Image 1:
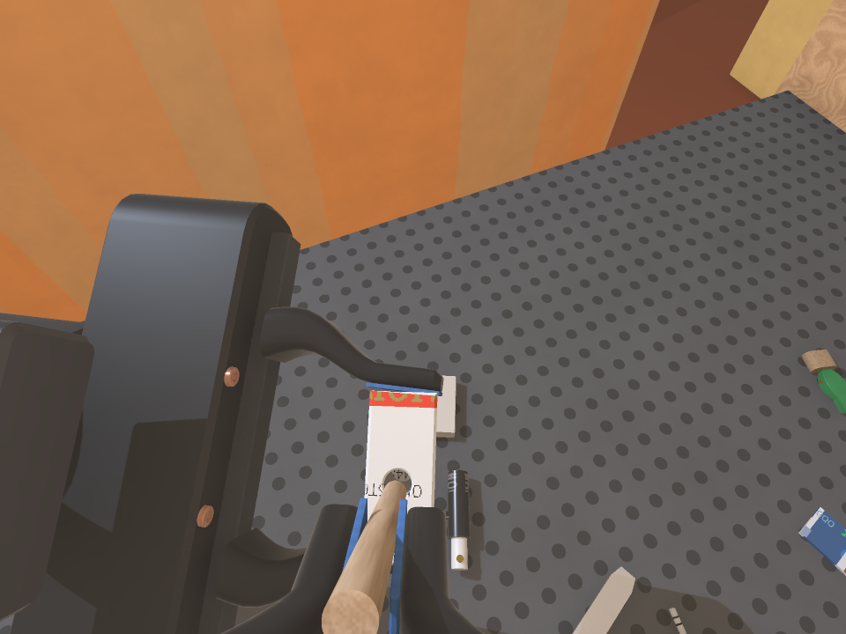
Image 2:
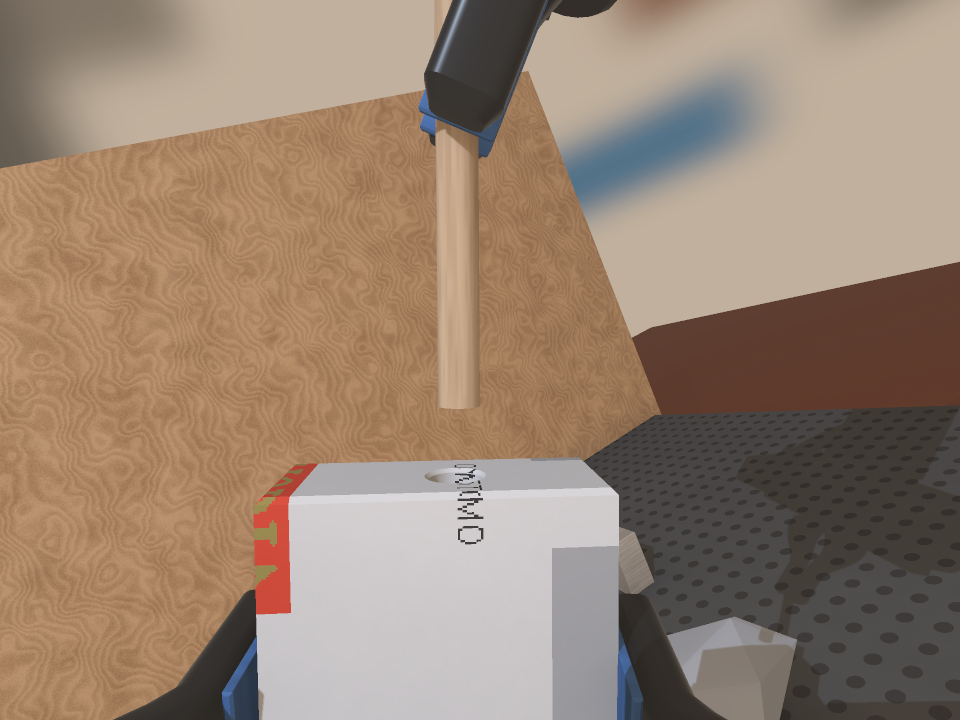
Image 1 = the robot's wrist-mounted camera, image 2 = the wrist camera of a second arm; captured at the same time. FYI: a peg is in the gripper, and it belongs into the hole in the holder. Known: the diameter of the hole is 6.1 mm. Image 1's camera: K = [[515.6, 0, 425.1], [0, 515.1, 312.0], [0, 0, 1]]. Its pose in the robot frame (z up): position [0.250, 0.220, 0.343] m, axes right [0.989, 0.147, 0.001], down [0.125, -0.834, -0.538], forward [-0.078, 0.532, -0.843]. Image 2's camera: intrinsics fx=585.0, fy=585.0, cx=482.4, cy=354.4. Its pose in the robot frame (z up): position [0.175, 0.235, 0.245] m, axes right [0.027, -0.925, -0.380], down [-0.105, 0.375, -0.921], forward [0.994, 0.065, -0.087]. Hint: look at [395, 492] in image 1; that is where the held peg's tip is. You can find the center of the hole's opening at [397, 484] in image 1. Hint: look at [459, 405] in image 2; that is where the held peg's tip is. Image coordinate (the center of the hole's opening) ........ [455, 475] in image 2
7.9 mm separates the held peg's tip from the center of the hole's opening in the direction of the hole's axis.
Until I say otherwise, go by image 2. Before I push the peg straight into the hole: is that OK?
Yes. It's lined up and straight, so slide it straight in.
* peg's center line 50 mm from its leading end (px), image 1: [368, 568]
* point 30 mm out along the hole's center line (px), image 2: [452, 207]
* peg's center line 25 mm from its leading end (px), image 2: [457, 180]
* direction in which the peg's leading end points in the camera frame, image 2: [0.01, 1.00, 0.05]
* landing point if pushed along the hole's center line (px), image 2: [459, 475]
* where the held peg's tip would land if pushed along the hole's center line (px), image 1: [397, 486]
